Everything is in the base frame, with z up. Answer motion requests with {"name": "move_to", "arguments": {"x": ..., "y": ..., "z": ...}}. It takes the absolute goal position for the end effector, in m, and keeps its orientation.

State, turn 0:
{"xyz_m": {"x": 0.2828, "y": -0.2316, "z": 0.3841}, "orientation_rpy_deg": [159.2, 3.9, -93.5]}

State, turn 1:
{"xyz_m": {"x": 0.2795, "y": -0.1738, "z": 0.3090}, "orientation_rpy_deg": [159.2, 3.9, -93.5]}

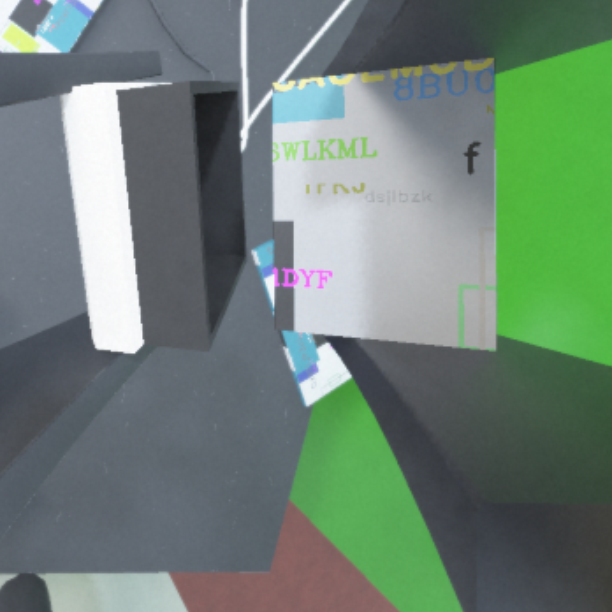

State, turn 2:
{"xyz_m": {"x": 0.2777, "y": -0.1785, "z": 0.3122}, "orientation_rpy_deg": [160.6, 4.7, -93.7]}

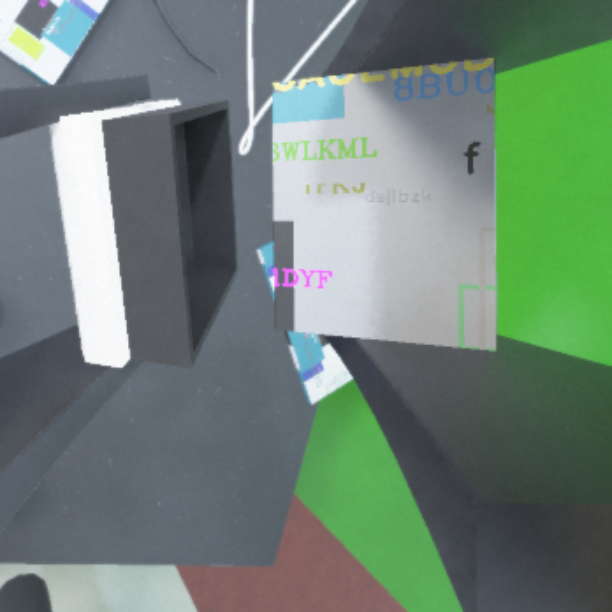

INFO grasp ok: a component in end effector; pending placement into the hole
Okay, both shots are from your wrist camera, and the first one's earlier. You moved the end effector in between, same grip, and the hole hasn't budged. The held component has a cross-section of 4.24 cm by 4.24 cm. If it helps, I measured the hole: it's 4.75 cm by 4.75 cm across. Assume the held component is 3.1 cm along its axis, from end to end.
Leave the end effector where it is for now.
{"name": "move_to", "arguments": {"x": 0.2777, "y": -0.1785, "z": 0.3122}}
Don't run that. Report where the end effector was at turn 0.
{"x": 0.2828, "y": -0.2316, "z": 0.3841}
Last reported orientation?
[160.6, 4.7, -93.7]
